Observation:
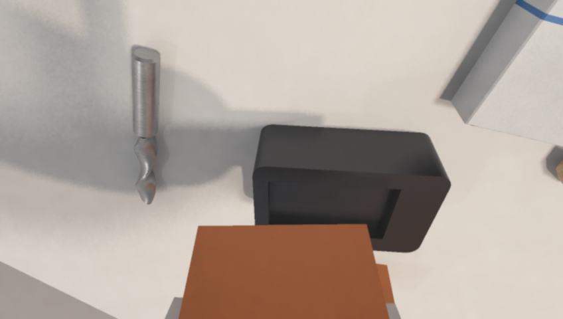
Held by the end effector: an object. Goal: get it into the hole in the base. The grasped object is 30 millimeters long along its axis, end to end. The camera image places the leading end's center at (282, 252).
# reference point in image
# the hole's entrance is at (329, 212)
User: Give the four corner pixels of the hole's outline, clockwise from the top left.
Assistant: (268, 181), (401, 189), (382, 239), (268, 231)
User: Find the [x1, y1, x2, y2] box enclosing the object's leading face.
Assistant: [198, 224, 366, 275]
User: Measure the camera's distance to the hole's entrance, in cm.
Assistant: 14.9 cm
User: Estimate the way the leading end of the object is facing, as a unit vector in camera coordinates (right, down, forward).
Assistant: [-0.01, -0.68, 0.73]
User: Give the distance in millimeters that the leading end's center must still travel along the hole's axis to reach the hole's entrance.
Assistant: 31.0 mm
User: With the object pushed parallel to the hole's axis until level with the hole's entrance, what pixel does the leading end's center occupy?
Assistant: (286, 188)
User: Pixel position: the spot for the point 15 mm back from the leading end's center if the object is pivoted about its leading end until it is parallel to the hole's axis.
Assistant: (279, 293)
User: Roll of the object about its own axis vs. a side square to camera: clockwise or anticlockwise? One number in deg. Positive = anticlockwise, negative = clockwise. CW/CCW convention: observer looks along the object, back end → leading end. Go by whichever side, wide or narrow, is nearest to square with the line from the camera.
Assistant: 0
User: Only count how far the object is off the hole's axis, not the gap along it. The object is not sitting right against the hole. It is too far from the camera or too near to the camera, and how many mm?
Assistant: Too near to the camera, by 14.9 mm.
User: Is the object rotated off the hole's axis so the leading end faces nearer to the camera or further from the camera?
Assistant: Nearer
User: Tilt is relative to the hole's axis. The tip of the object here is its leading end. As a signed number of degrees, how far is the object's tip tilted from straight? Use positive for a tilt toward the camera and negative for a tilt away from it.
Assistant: +2°
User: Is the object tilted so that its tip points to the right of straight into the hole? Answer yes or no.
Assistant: no
